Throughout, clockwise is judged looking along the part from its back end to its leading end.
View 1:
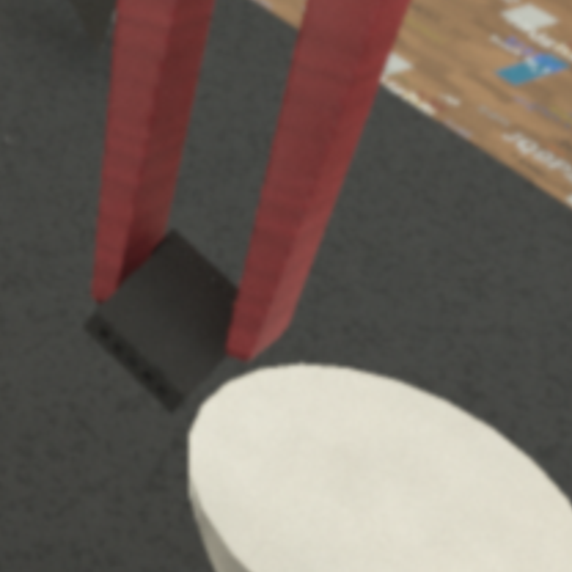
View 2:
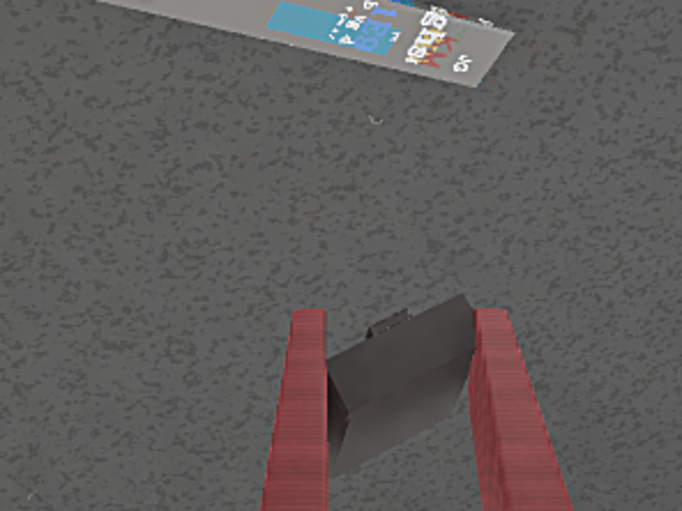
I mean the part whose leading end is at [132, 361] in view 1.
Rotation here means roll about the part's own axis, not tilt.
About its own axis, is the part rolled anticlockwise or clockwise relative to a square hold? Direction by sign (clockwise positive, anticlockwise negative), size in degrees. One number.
-28
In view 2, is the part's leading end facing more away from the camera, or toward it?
Away
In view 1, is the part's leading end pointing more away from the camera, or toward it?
Toward
